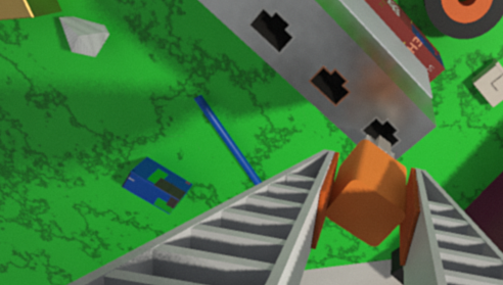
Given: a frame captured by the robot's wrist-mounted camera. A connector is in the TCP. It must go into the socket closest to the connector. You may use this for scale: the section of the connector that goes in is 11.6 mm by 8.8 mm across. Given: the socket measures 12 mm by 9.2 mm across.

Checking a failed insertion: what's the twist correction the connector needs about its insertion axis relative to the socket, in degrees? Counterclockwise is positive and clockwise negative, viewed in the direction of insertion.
-8°
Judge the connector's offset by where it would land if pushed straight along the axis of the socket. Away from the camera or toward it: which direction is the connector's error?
Away from the camera.
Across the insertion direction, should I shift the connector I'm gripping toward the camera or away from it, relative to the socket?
I should shift it toward the camera.
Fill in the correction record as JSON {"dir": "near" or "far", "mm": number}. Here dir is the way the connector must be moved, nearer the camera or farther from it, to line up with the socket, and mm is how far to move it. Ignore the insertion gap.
{"dir": "near", "mm": 1.3}
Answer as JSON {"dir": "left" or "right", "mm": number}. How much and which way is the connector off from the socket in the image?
{"dir": "left", "mm": 1.2}
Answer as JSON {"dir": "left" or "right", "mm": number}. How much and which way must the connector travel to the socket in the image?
{"dir": "right", "mm": 1.2}
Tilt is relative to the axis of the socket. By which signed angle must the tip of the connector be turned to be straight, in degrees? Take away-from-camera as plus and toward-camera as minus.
-4°
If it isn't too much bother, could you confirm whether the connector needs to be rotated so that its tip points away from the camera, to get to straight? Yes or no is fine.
No
